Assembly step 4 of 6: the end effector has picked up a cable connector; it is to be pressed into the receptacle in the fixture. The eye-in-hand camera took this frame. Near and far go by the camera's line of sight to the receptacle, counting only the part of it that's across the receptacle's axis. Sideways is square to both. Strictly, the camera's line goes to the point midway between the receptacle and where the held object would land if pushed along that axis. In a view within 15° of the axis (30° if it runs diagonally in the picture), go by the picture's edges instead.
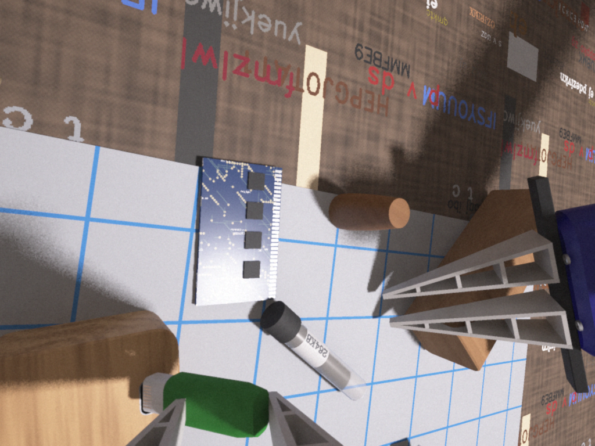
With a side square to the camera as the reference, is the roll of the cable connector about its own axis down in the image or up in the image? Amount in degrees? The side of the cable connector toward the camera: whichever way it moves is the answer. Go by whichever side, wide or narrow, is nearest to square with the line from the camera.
Down, 27°
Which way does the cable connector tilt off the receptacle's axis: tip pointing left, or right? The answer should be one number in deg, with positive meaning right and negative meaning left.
-33
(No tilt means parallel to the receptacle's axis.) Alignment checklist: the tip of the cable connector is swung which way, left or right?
left
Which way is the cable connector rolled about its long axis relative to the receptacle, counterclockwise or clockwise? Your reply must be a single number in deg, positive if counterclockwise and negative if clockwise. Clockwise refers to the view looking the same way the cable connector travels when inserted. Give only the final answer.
-5
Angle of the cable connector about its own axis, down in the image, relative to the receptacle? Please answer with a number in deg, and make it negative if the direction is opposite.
-5
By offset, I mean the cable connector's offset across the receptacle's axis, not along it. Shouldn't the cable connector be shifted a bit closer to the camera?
No
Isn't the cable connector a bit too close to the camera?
Yes
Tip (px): [151, 391]
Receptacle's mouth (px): [153, 395]
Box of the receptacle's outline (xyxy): [139, 376, 166, 415]
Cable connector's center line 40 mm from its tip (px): [253, 411]
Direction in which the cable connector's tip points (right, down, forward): [-0.91, 0.05, 0.41]
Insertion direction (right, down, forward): [-0.53, -0.04, 0.84]
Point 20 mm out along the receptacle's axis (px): [166, 424]
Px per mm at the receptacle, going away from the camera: 2.6
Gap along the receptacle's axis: 5.0 mm
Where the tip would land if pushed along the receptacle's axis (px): [148, 385]
